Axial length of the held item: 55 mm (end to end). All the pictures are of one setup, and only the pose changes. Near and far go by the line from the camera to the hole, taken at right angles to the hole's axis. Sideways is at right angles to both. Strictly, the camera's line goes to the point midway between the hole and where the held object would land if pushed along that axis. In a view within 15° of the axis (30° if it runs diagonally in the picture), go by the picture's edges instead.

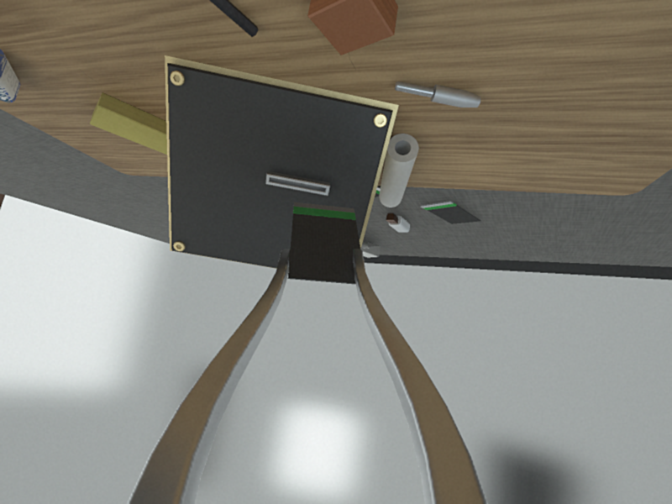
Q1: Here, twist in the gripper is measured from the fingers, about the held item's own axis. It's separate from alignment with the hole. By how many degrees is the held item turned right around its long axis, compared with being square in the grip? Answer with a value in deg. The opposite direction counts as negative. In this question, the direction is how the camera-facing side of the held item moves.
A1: +9
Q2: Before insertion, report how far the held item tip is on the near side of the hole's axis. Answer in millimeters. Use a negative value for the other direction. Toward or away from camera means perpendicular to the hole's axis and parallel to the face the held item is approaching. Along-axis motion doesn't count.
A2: -0.1
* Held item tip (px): (324,206)
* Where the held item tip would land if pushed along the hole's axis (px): (325,190)
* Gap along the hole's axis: 22.6 mm

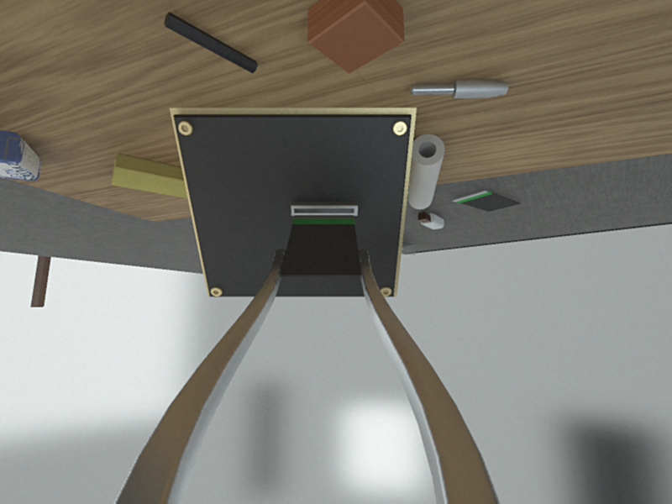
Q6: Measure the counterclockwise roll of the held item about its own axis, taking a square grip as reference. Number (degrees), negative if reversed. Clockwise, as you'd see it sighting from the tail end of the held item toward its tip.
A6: 0
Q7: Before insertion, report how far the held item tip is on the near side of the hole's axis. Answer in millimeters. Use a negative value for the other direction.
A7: 0.0
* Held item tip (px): (324,216)
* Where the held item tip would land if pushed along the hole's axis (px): (324,210)
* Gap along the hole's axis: 6.8 mm

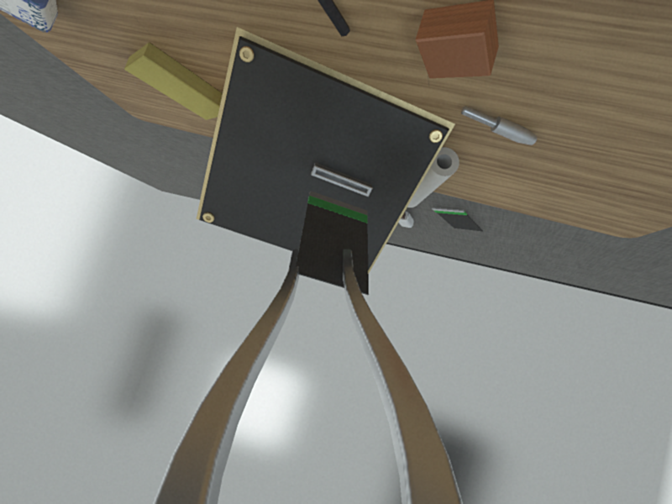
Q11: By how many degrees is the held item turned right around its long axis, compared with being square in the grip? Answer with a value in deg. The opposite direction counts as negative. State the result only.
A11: +20
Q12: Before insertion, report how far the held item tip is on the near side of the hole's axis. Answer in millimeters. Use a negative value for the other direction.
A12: +1.5
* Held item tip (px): (338,201)
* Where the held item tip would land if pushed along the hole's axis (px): (339,179)
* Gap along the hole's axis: 27.5 mm

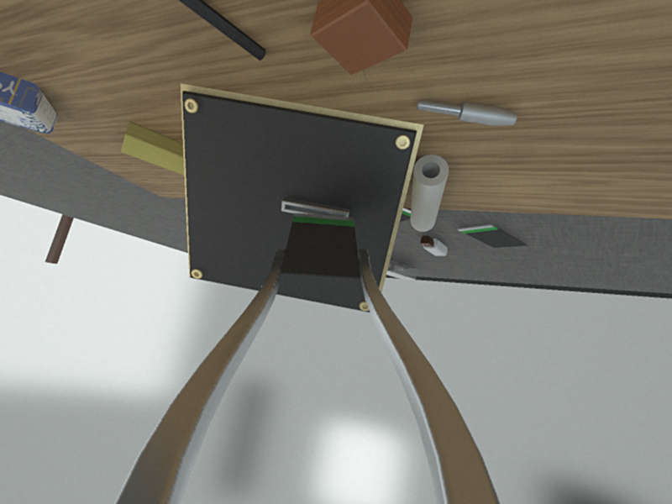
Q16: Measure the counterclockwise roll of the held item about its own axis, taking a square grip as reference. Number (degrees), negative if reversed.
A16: -5
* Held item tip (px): (324,216)
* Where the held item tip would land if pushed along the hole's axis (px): (324,214)
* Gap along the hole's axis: 3.1 mm

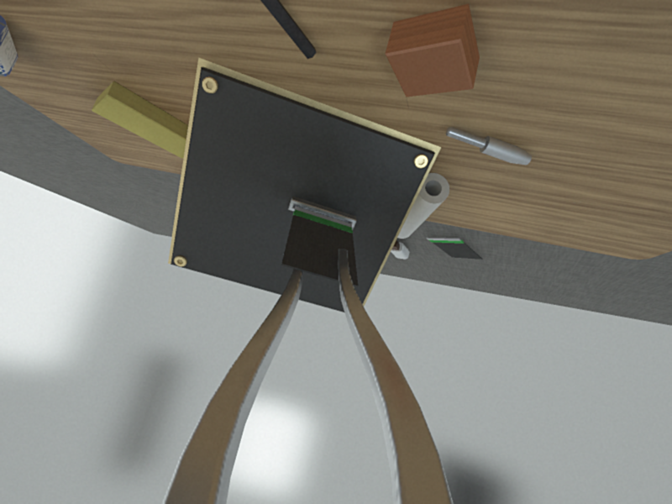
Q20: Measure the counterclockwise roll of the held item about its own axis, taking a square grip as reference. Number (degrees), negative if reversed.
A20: -19
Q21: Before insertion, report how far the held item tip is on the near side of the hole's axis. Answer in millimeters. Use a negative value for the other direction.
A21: +0.2
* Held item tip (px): (323,216)
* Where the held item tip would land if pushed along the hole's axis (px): (323,214)
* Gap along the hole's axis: 1.6 mm

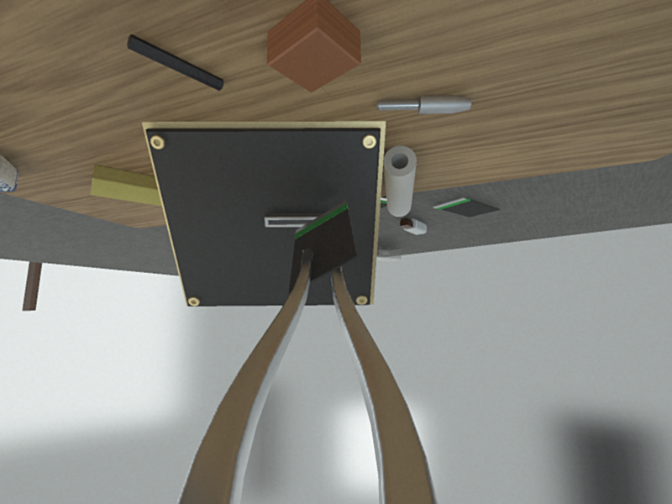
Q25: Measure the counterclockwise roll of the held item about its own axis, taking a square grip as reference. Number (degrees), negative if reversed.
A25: +32
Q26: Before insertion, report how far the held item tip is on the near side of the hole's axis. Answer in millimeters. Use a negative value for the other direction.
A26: +7.7
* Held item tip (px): (320,216)
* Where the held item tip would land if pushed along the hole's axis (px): (321,211)
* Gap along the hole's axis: 6.6 mm

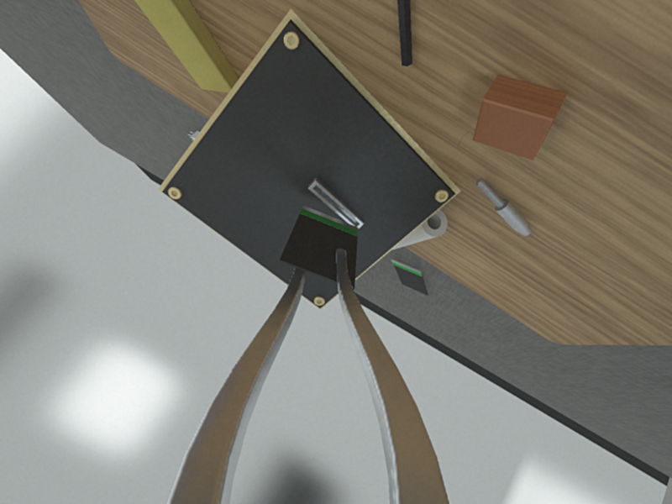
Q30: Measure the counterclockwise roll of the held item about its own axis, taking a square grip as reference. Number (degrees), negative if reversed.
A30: -22
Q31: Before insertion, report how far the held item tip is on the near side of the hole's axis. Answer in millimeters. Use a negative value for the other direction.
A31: -2.7
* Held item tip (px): (330,217)
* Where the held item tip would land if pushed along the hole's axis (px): (330,211)
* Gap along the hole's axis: 7.4 mm

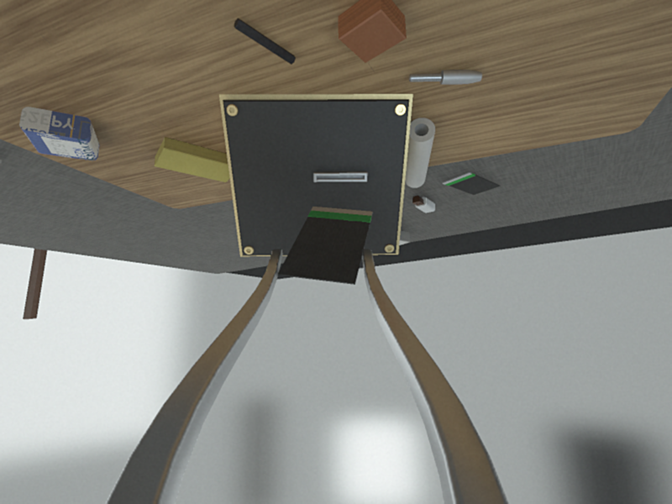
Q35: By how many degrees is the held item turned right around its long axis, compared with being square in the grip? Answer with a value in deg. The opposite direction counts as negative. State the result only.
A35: -1
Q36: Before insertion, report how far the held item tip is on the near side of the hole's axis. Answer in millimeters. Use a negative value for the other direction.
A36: +1.2
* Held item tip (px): (342,210)
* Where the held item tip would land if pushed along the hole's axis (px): (337,176)
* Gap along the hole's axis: 61.3 mm
